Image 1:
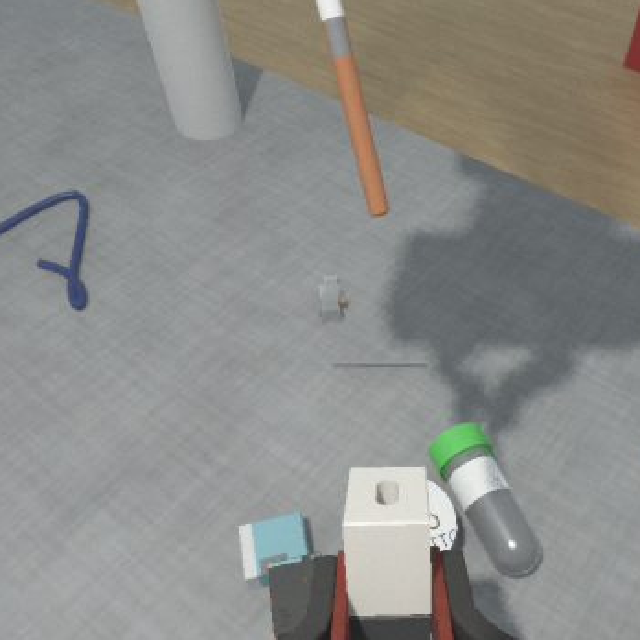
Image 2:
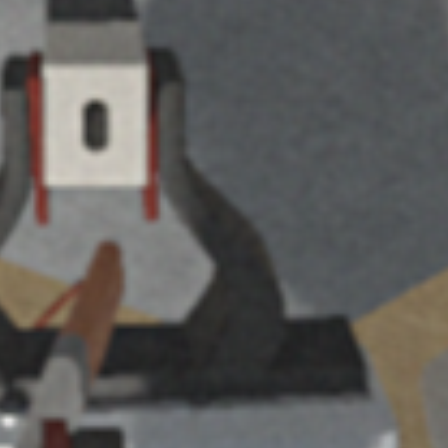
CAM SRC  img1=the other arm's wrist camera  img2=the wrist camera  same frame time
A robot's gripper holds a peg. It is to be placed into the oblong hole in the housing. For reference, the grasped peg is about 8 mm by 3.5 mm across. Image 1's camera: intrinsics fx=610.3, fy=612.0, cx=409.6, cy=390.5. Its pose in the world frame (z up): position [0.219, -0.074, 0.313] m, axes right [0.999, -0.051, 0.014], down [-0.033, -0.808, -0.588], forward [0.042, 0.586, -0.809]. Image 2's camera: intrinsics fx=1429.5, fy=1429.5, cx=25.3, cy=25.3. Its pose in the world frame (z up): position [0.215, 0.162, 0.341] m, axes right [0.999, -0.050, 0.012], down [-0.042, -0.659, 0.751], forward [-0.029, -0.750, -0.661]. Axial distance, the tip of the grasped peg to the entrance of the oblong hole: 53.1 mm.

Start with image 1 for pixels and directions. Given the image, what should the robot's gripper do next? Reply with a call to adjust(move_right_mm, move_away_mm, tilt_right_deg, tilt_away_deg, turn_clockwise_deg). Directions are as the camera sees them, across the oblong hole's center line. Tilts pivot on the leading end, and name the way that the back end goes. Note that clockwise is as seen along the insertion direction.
adjust(-0.3, -2.1, 12, -1, 4)
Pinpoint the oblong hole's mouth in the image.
[387, 492]
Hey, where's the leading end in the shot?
[379, 214]
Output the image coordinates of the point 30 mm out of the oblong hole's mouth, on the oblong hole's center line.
[382, 348]
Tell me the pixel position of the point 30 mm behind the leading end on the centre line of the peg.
[331, 11]
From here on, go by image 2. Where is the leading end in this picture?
[110, 268]
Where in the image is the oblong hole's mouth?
[95, 125]
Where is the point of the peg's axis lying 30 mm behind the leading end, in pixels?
[61, 398]
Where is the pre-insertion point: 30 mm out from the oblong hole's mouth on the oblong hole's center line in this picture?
[102, 205]
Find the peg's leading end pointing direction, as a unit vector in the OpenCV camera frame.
[0.22, -0.29, 0.93]
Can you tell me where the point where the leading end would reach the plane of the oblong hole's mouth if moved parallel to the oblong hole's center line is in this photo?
[97, 113]
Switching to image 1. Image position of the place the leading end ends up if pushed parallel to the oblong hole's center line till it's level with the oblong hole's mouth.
[388, 486]
